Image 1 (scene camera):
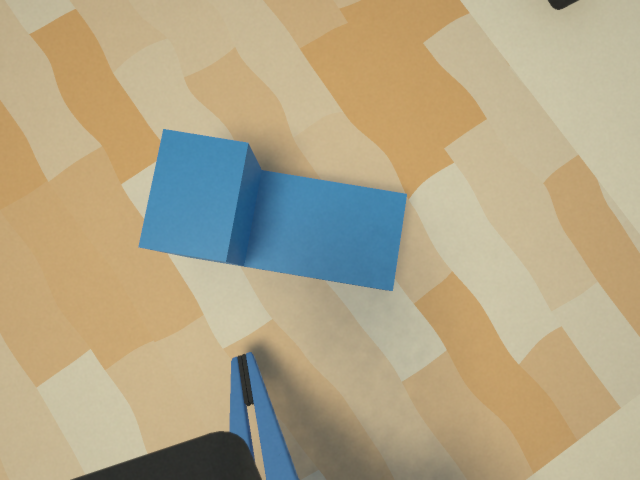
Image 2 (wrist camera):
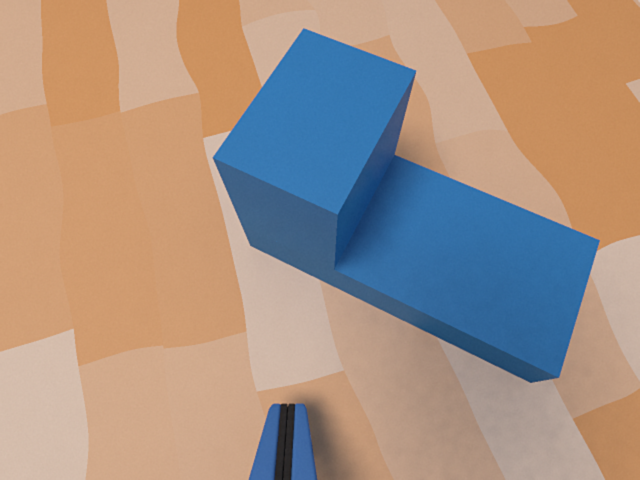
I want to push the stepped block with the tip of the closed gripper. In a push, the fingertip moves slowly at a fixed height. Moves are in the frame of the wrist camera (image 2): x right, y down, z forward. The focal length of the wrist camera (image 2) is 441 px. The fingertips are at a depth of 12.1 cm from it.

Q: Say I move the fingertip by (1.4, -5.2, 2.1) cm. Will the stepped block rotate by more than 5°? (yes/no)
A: yes

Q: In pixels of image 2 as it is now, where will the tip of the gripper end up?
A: (335, 220)

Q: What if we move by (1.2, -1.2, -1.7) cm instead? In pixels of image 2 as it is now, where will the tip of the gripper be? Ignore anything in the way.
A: (333, 384)
